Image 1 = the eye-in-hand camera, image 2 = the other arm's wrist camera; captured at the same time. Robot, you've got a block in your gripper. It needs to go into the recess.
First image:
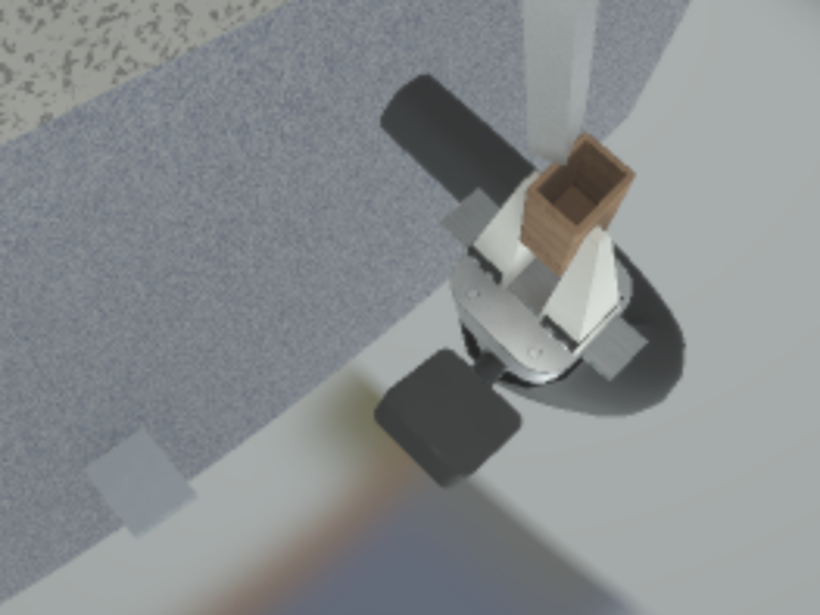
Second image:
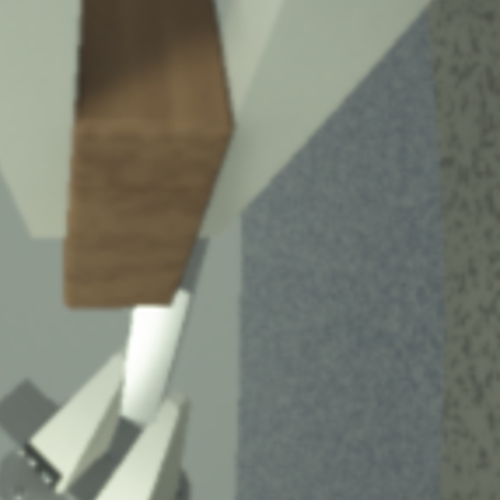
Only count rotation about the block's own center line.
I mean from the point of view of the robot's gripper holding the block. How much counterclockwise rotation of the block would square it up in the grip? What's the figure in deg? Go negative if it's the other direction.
24
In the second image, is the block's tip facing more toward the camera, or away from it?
toward
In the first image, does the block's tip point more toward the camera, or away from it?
away
